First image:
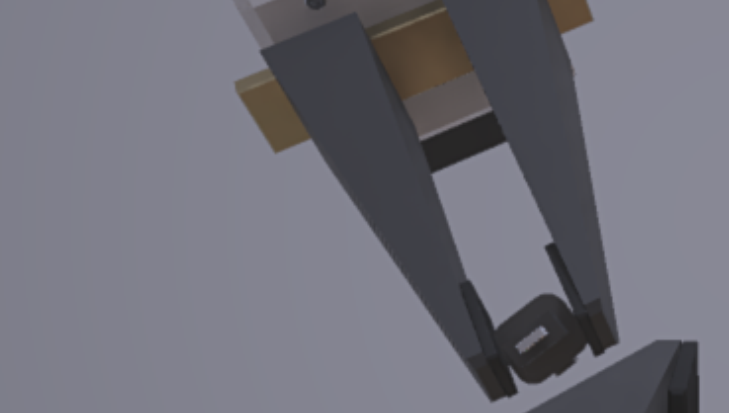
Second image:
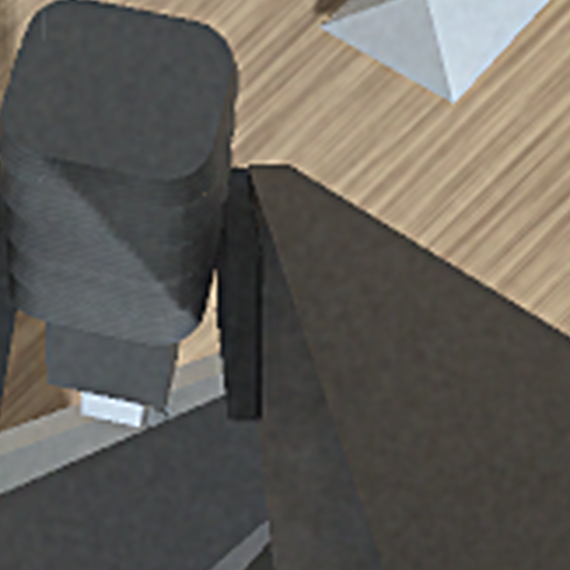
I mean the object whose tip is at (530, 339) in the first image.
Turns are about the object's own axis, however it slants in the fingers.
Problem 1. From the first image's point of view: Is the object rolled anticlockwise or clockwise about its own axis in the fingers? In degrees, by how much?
13.1° anticlockwise

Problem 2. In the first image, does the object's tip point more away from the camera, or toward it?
Toward
